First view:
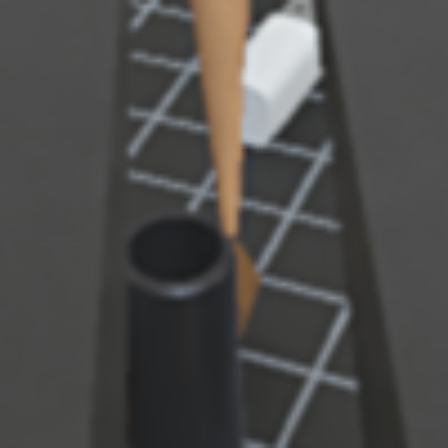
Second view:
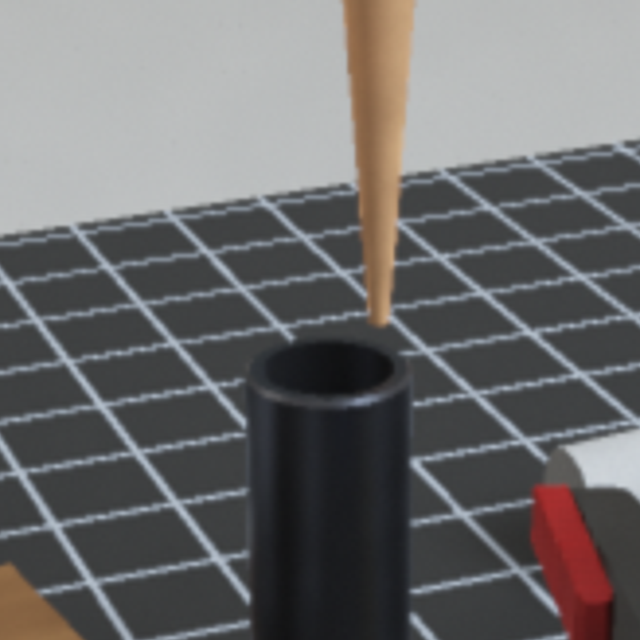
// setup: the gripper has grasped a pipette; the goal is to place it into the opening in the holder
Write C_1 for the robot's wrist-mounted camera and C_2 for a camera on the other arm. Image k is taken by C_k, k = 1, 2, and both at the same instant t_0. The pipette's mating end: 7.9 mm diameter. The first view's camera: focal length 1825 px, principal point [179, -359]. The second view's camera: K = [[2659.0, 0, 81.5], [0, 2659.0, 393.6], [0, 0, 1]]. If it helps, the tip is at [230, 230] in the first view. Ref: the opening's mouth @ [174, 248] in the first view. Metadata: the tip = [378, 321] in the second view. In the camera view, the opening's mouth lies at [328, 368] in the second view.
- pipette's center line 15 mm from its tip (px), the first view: [224, 114]
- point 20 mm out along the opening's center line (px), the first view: [165, 94]
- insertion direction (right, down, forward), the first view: [0.05, 0.92, 0.38]
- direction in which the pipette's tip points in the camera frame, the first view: [0.05, 0.92, 0.38]
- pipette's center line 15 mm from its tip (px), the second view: [378, 142]
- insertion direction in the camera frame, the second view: [0.05, 0.91, 0.41]
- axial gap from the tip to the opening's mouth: 2 mm
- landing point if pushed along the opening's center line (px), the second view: [378, 344]
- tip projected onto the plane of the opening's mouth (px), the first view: [230, 244]

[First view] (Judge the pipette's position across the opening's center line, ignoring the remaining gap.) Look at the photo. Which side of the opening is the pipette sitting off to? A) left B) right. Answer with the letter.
B

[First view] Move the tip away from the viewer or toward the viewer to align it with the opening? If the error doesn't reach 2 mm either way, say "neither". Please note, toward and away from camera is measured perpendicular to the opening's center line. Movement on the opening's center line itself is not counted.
neither

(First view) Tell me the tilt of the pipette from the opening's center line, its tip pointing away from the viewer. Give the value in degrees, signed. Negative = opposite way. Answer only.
0.0
